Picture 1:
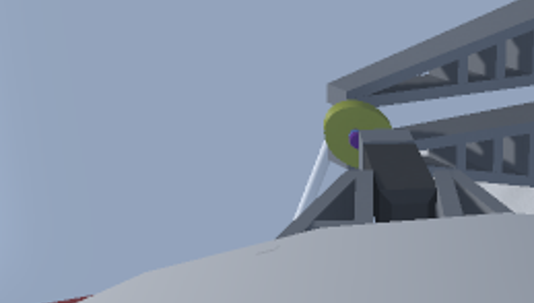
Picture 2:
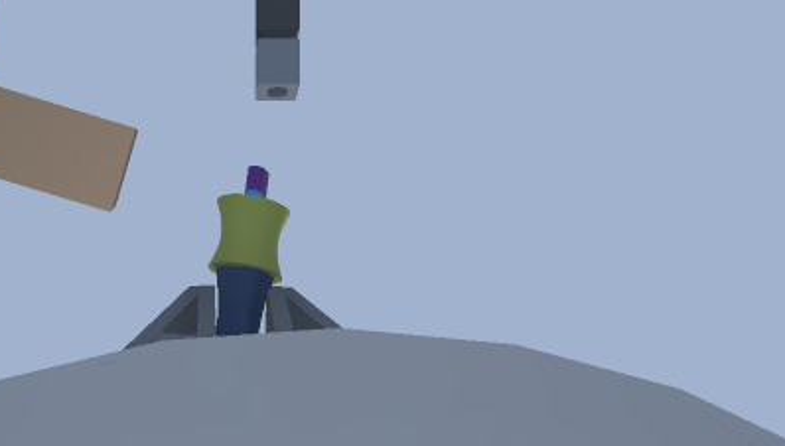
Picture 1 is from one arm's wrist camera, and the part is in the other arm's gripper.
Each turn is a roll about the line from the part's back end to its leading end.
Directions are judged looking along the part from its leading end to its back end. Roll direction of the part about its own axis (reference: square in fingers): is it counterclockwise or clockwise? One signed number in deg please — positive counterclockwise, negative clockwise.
-27
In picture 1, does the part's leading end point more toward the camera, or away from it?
toward
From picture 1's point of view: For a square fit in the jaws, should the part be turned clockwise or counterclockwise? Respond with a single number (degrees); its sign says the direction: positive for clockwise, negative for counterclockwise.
-27
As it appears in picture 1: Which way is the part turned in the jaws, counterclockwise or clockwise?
clockwise
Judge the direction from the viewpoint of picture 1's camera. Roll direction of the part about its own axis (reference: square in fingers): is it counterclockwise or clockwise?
clockwise
